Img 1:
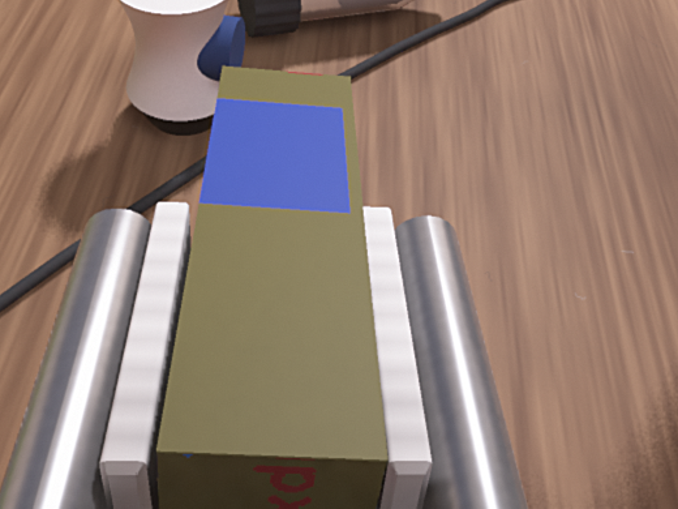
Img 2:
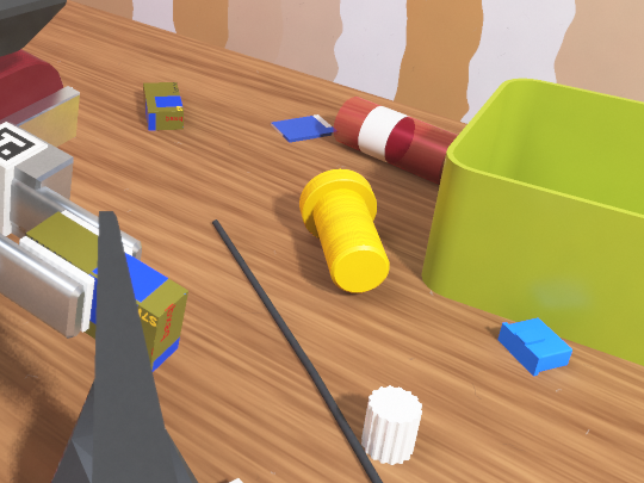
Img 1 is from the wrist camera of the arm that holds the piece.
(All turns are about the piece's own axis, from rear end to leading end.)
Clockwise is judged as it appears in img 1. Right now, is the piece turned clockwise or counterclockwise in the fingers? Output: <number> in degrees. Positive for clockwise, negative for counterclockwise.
3
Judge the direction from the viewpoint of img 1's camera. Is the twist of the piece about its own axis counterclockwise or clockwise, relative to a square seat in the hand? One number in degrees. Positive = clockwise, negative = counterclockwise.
3
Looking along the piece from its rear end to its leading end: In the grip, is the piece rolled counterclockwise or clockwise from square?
Clockwise
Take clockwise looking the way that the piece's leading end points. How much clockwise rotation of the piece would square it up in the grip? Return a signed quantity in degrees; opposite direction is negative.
-3
